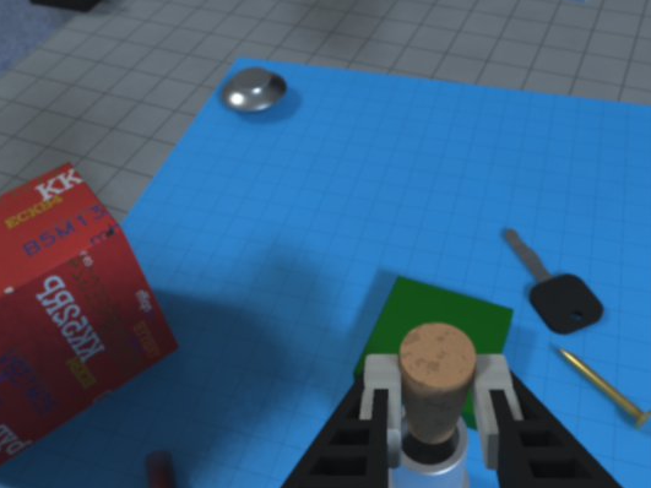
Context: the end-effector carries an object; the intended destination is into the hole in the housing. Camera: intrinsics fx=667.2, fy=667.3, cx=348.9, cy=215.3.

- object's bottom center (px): (431, 420)
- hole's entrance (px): (428, 434)
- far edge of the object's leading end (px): (431, 399)
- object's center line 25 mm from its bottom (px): (436, 365)
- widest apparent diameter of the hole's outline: 63 px
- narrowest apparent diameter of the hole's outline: 58 px
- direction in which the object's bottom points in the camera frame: [0.04, 0.70, 0.71]
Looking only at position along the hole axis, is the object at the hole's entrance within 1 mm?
no
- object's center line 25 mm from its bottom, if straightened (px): (433, 368)
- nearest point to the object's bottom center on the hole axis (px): (428, 423)
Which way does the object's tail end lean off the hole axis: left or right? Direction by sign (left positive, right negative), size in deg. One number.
-1.6
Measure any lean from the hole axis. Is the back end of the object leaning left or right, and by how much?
Right, 1.6°
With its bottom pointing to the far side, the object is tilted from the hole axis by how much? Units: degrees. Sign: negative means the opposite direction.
-2.2
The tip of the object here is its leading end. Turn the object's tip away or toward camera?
away
